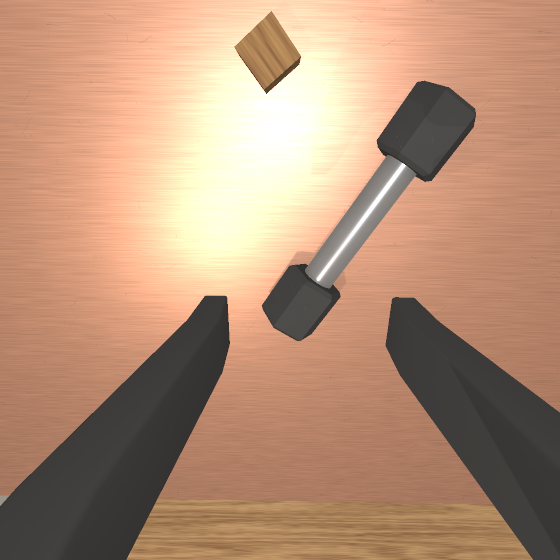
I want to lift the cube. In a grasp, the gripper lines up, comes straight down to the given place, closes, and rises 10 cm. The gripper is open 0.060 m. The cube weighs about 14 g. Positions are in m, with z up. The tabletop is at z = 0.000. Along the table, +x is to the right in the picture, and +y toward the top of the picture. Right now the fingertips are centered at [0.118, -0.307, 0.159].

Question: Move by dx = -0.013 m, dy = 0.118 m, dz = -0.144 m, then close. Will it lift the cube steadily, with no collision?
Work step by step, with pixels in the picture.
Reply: Open fingertips: [230, 42] and [326, 42]
Their height above the table: 0.016 m
Way in: clear.
The fingers overlap it by 0.013 m from their tips.
Width at the pads: 0.040 m
Once gripped, the pads press on it about 10° from head-on.
Weight: about 14 g
Center of mass: [268, 56], 0.006 m horizontally from the middle of where it's gripped
The pads can hold that.
Answer: Yes

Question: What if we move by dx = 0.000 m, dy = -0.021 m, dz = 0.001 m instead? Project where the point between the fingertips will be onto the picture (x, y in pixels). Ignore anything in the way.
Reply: [307, 370]

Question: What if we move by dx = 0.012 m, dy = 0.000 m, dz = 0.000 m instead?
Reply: [340, 322]

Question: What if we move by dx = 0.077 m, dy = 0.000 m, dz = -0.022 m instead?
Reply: [484, 298]

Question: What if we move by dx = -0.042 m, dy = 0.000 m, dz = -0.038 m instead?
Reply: [214, 282]
